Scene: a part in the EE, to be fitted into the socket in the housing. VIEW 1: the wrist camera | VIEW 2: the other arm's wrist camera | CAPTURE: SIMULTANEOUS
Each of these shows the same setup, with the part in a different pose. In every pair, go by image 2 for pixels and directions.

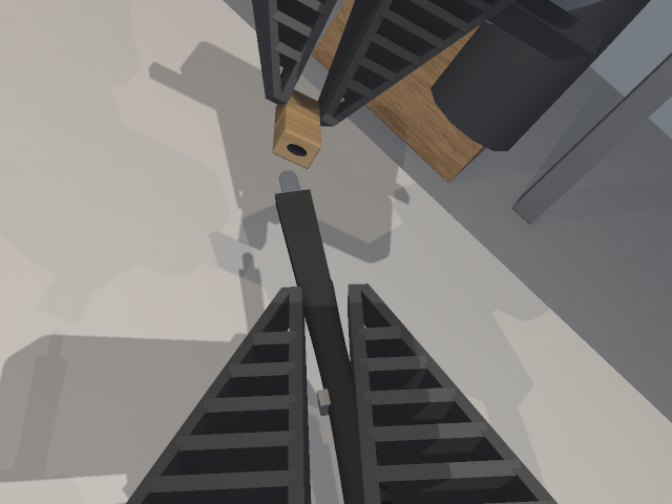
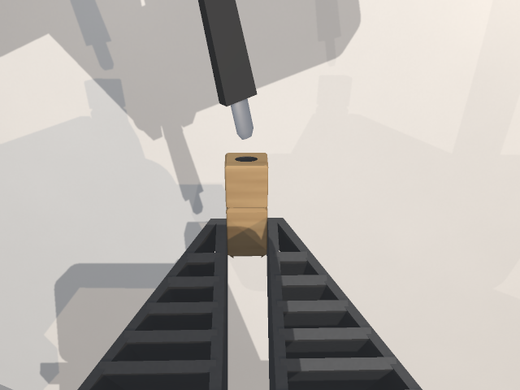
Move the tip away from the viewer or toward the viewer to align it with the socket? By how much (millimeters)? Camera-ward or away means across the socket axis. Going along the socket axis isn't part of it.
4.5 mm toward
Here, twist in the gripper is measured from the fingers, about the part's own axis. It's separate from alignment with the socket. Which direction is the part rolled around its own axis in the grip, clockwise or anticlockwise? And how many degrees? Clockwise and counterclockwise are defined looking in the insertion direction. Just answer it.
0°
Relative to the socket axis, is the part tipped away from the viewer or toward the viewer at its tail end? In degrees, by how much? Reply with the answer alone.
1° away
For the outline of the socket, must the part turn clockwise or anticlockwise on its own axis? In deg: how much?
31° clockwise
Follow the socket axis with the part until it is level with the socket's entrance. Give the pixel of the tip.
[246, 149]

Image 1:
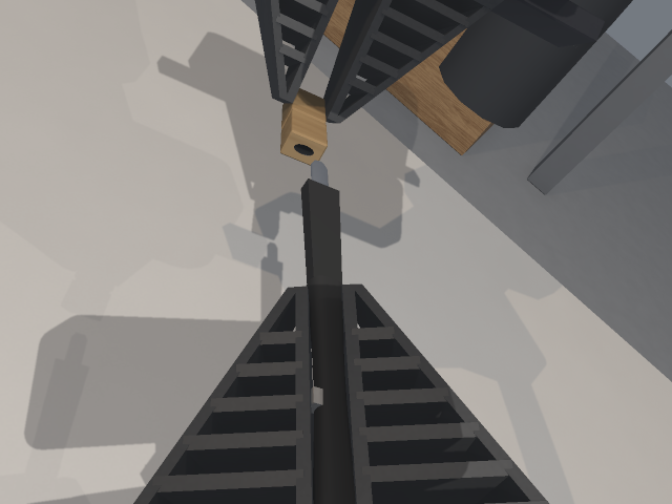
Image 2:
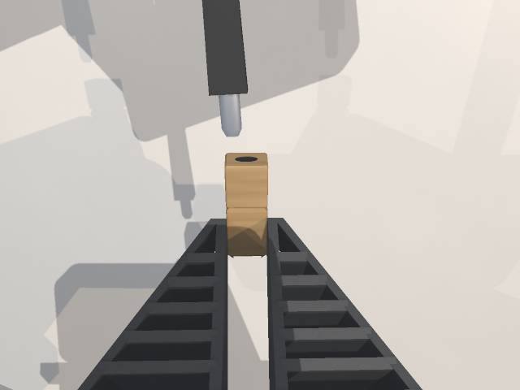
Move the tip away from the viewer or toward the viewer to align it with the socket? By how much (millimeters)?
1.7 mm away
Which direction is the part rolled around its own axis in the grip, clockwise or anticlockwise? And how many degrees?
31° clockwise
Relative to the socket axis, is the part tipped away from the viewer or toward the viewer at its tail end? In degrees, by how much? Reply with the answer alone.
6° away
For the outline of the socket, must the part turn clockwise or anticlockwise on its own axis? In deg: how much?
2° anticlockwise
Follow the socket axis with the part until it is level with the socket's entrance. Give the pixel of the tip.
[233, 163]

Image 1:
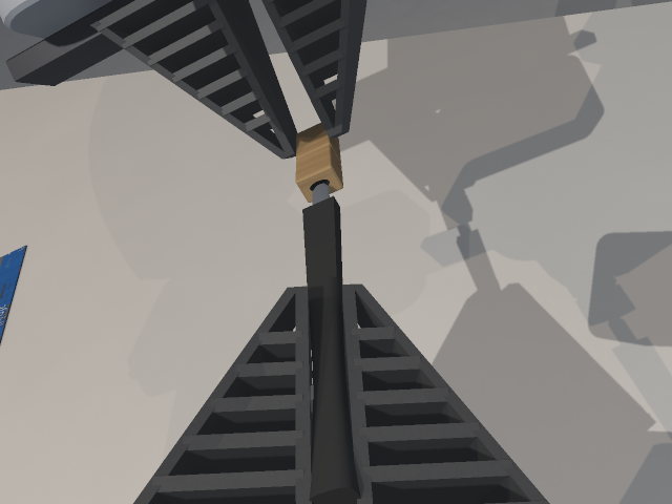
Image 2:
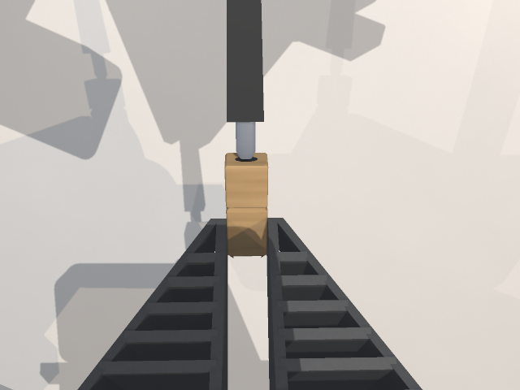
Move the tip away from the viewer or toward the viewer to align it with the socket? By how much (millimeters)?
0.1 mm toward
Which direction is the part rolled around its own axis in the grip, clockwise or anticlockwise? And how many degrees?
25° anticlockwise
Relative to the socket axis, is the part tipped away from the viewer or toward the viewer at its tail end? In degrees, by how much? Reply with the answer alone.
0°
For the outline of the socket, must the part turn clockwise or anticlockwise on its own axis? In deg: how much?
0°
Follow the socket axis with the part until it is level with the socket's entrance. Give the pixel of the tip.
[245, 158]

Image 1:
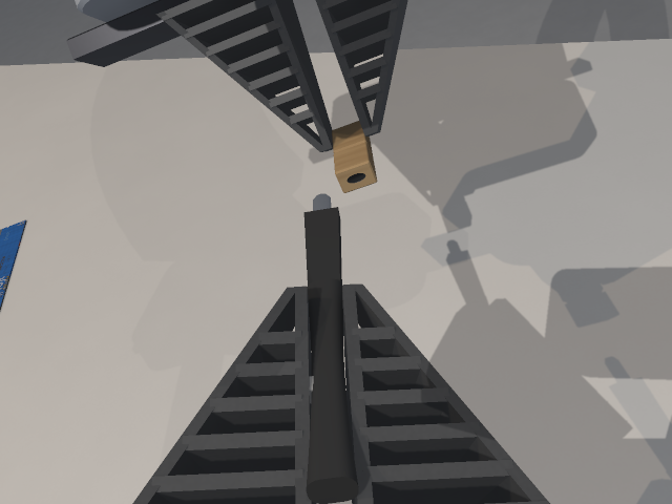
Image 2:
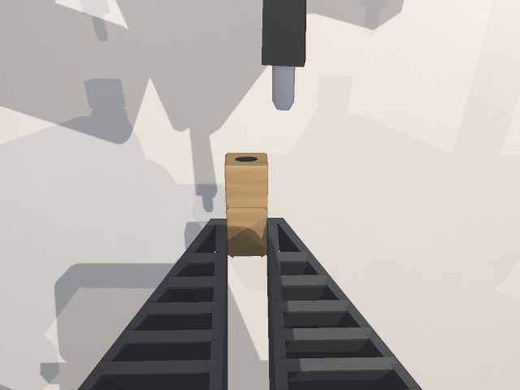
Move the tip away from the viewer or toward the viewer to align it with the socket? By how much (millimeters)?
6.4 mm away
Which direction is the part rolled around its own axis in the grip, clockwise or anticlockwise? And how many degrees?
8° anticlockwise
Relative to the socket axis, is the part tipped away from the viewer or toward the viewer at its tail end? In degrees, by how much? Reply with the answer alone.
3° toward
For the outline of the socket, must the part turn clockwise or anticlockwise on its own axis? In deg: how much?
12° anticlockwise
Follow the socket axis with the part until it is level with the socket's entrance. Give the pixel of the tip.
[281, 174]

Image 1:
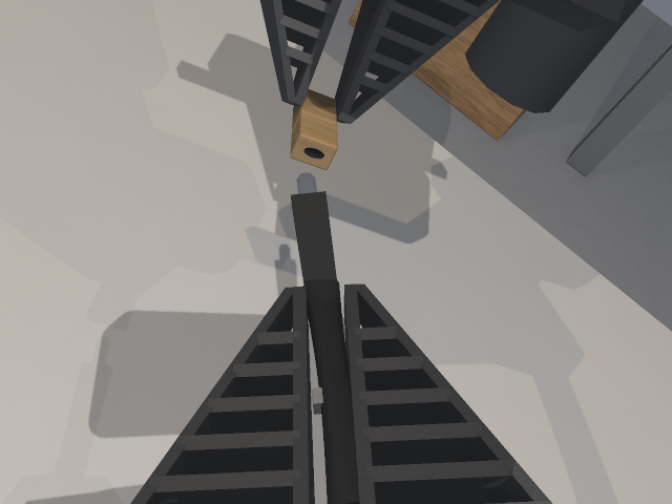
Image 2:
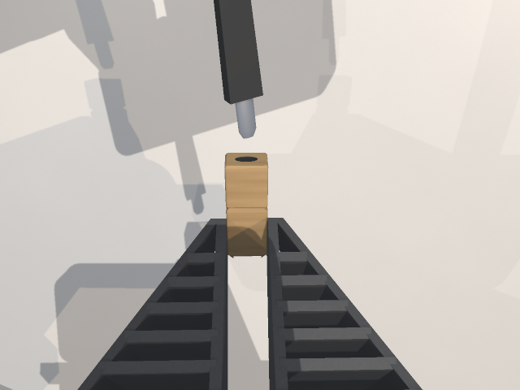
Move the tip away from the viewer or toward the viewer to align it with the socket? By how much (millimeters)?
3.9 mm toward
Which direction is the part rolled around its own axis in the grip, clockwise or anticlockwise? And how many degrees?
1° anticlockwise
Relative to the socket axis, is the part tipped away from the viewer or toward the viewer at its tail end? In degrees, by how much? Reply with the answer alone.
0°
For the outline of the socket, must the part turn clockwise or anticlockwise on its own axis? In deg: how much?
26° clockwise
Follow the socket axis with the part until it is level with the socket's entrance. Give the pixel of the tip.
[248, 150]

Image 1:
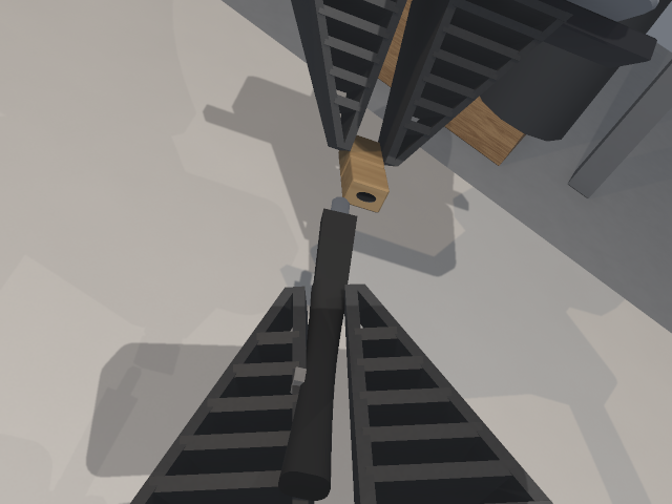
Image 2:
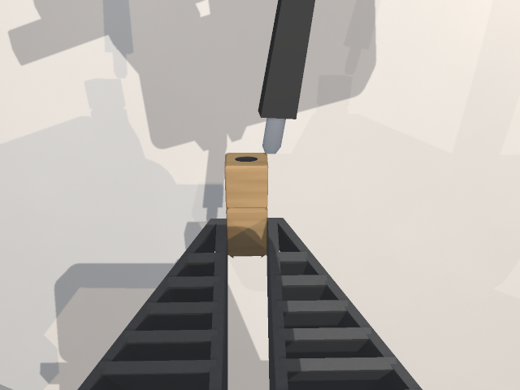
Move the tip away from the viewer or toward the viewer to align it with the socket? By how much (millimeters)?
2.2 mm toward
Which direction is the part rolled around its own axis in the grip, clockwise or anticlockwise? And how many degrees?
14° clockwise
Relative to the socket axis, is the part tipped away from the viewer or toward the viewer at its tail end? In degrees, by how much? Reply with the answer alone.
2° toward
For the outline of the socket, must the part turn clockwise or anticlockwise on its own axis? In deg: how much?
9° clockwise
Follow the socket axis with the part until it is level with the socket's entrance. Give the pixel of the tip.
[270, 154]
